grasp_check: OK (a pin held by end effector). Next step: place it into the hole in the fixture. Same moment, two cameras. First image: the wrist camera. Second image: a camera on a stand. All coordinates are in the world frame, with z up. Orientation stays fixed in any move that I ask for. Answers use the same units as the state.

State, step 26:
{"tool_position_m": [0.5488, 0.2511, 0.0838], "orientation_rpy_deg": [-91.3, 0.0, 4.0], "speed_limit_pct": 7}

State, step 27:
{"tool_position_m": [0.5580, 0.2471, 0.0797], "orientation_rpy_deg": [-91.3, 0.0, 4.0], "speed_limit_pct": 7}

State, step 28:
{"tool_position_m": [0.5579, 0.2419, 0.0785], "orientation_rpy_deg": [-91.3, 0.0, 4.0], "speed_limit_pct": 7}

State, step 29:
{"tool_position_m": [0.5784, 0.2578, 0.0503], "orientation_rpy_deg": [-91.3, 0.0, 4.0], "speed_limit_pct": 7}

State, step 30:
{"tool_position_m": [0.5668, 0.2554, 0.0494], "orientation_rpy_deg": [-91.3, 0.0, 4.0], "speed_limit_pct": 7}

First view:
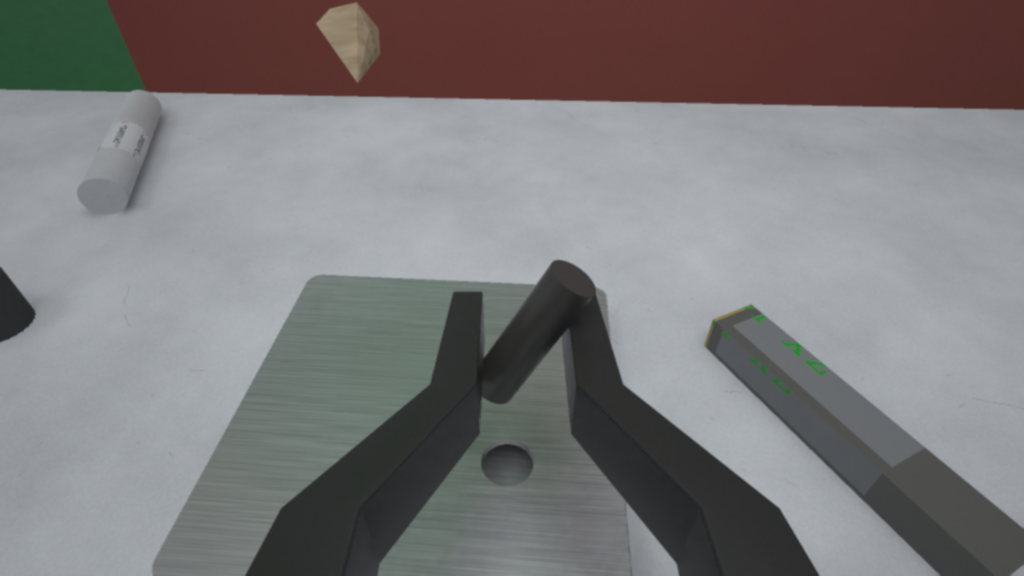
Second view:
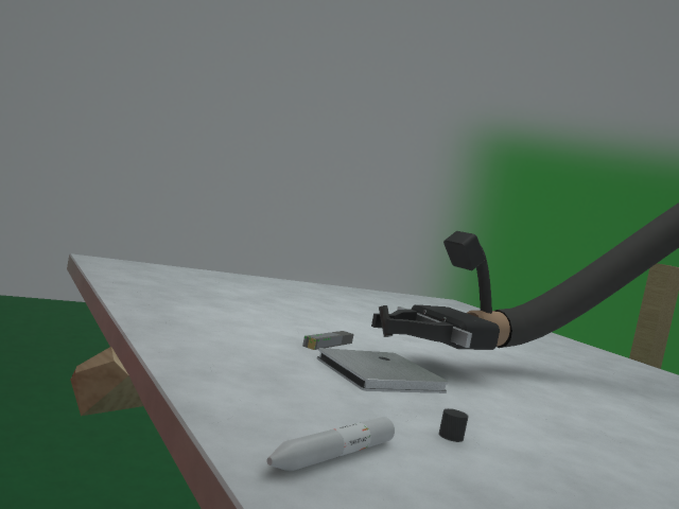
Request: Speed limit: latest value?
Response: 7%
